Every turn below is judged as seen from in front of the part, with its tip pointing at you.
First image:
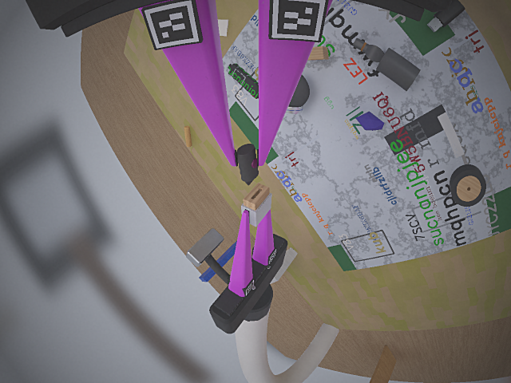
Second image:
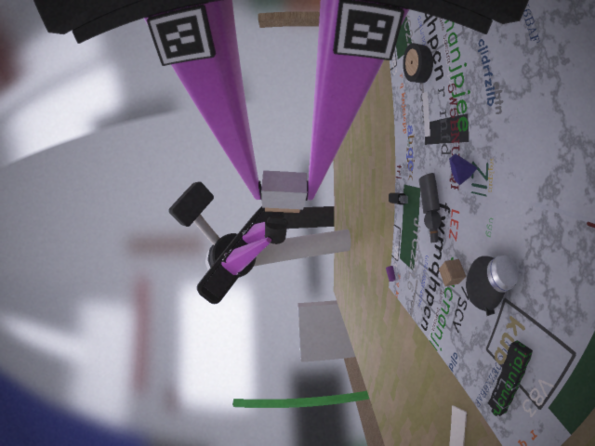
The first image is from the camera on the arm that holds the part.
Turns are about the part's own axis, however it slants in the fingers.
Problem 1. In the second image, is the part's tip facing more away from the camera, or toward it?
Toward

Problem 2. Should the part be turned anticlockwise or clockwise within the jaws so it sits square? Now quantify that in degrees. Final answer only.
28° clockwise

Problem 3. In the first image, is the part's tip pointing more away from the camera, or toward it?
Away
